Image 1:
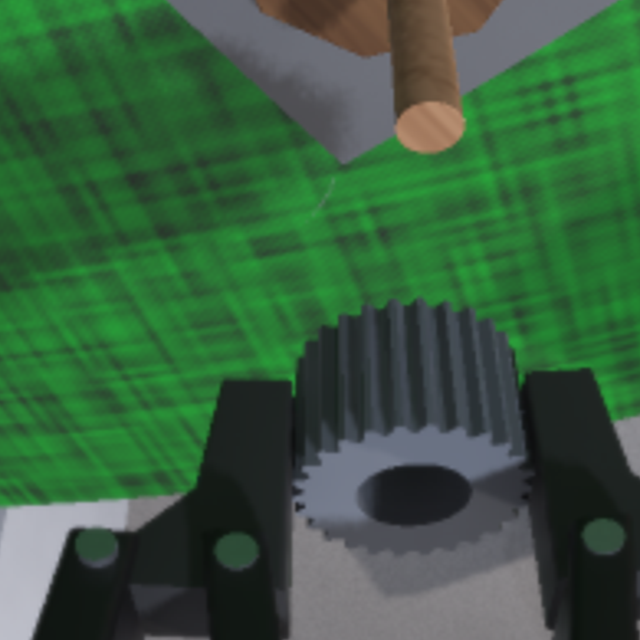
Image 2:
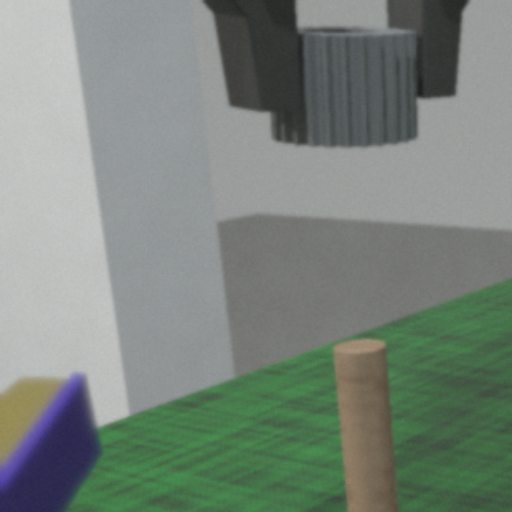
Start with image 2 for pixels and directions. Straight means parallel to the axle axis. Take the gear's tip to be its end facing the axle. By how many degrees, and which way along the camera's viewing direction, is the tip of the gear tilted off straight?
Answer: 4° away from the camera

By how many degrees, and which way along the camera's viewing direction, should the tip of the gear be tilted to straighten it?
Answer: 4° toward the camera

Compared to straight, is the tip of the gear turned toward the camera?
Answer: No

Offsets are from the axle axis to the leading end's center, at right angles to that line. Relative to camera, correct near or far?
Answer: Near

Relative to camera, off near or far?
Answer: Far

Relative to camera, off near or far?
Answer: Far

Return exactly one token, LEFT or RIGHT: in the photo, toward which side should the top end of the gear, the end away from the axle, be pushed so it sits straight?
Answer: LEFT

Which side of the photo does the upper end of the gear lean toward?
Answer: The right.
